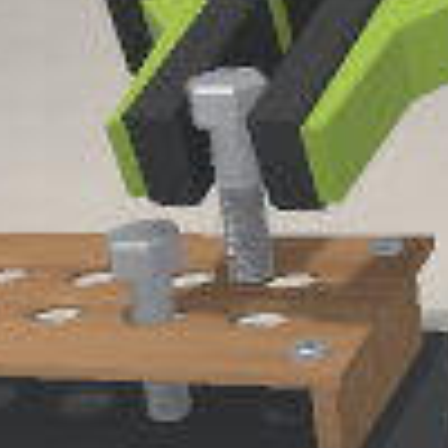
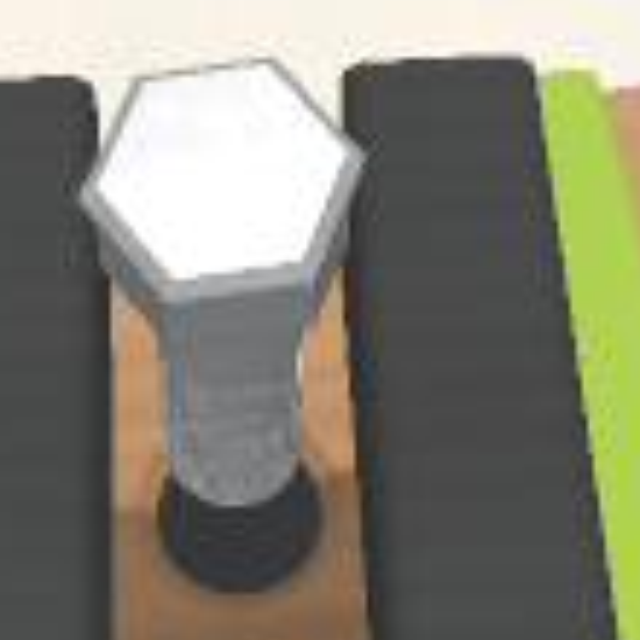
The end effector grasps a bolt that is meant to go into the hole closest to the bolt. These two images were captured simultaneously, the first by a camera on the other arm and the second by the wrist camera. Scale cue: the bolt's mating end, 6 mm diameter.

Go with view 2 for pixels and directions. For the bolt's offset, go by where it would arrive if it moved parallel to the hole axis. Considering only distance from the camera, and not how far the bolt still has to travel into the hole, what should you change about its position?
Move it closer to the camera

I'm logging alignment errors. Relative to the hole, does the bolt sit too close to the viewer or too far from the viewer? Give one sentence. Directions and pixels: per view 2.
It sits too far from the viewer.

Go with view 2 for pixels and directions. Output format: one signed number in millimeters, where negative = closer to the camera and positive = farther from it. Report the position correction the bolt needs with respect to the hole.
-1
